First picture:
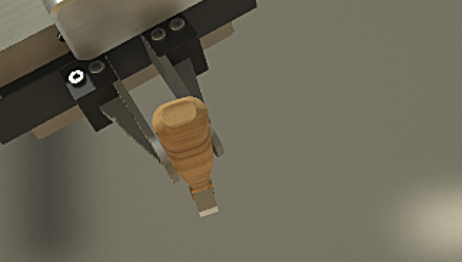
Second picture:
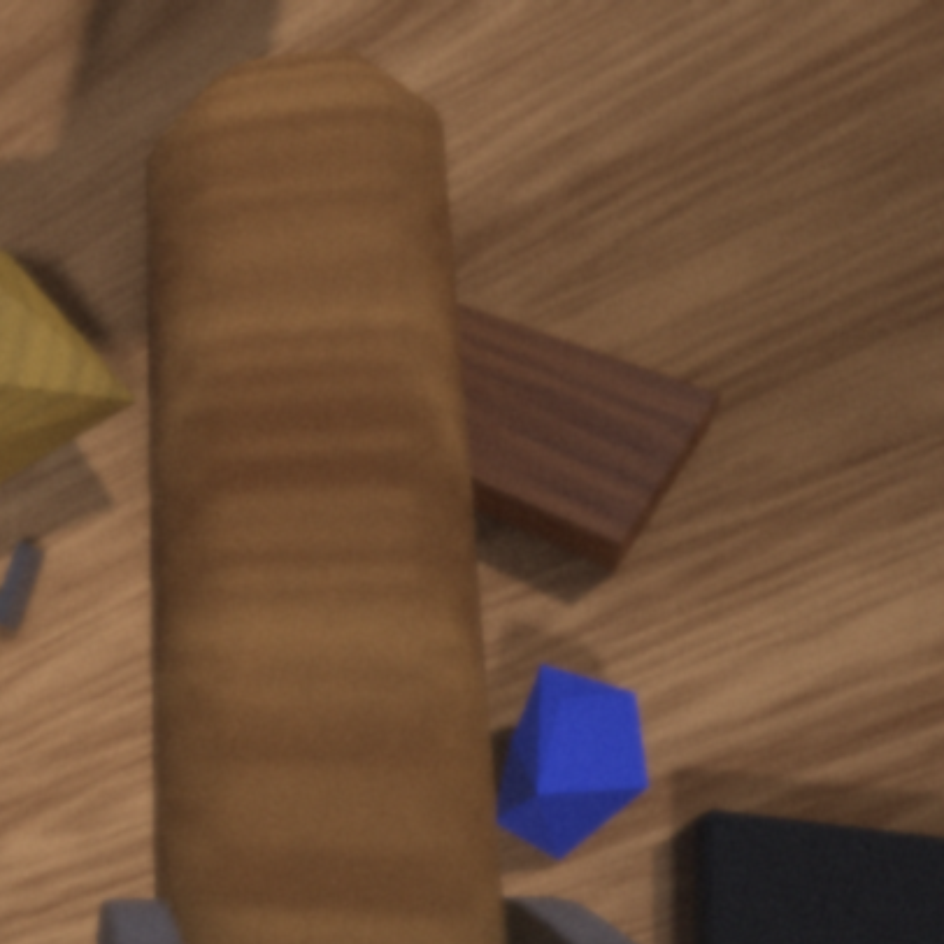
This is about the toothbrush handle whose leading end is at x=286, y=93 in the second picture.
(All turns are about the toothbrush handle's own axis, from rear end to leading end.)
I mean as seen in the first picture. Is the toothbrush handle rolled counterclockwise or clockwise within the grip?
clockwise

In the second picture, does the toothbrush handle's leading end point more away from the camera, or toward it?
away
